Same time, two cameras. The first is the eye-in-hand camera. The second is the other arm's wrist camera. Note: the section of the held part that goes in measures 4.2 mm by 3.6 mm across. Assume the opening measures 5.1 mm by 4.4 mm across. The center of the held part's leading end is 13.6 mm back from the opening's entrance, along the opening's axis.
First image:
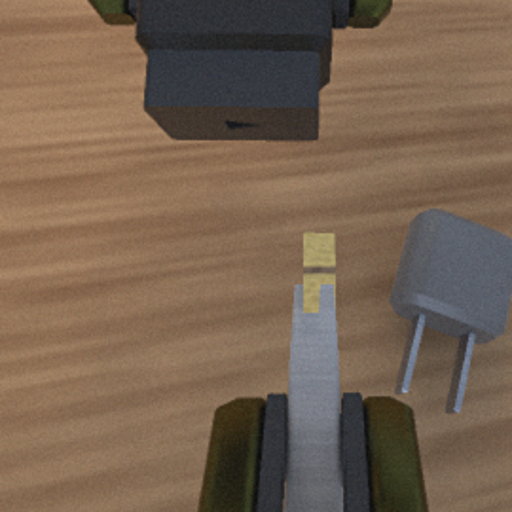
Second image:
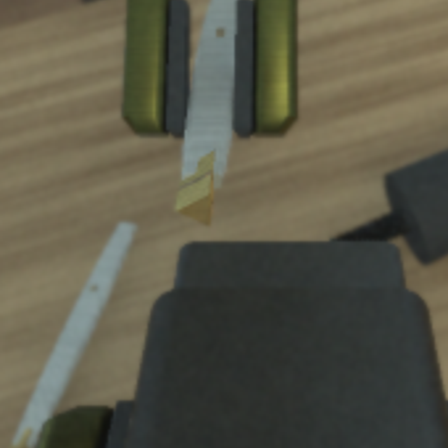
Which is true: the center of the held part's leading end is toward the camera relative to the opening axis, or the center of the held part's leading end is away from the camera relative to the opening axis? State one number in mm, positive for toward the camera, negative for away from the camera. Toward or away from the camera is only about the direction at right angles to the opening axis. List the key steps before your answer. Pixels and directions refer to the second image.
The second image: leading end at [198, 210], opening at [289, 329]
The first image: leading end at [314, 233], opening at [238, 125]
Let g be the gap along the axis, d the offset away from the second image's camera, and s the offset to the right in the second image
s ≈ -9.8 mm
In the second image it looks 11.5 mm out along the axis: 0.64 g - 0.76 d - 0.06 s = 11.5
In the first image it looks 12.2 mm out along the axis: 0.98 g + 0.21 d + 0.04 s = 12.2
Solving: g = 13.5 mm, d = -3.0 mm
Final answer: 3.0
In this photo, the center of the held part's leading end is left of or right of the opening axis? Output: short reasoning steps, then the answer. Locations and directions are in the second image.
Leading end at [198, 210], opening at [289, 329]
Gap along the axis ≈ 13.6 mm
Pushed straight in, it lands at [185, 296]
Its miss has a component of 106.4 px left
Scale that way ≈ 10.84 px/mm
Offset = 106.4 / 10.84 = 9.8 mm
Final answer: Left
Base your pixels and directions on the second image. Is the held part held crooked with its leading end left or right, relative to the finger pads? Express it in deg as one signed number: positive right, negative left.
0
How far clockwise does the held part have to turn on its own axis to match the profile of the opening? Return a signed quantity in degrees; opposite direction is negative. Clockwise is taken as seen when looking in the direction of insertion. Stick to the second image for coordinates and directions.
0
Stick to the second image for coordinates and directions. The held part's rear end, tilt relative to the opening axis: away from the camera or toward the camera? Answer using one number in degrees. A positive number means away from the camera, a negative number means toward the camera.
1
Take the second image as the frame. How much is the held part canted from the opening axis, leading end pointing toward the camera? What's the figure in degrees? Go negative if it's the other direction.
1
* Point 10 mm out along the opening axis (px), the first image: [235, 205]
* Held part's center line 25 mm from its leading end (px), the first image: [313, 473]
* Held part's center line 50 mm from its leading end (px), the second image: [223, 21]
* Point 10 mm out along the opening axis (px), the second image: [289, 261]
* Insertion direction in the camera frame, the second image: [0.00, 0.35, -0.94]
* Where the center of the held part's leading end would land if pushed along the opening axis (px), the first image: [315, 119]
